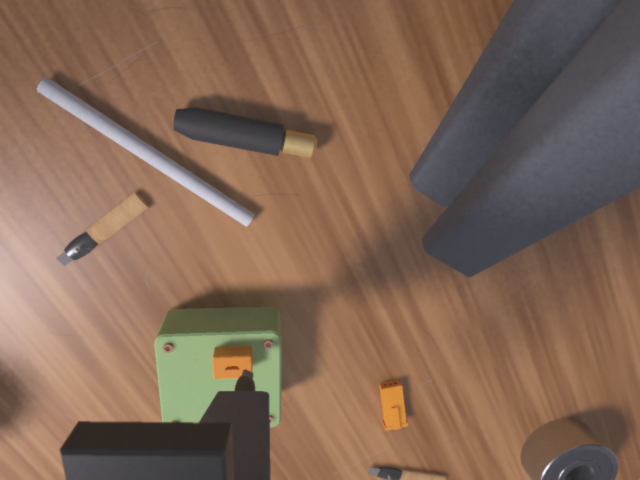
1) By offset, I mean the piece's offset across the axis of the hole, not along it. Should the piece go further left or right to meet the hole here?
left
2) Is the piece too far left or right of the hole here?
right
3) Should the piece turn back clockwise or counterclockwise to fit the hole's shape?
counterclockwise
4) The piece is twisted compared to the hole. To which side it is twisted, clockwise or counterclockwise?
Clockwise
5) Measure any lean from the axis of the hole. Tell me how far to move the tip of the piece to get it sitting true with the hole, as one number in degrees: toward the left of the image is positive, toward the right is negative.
5°
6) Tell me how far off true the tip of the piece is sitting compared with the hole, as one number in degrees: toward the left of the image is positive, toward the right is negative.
-5°
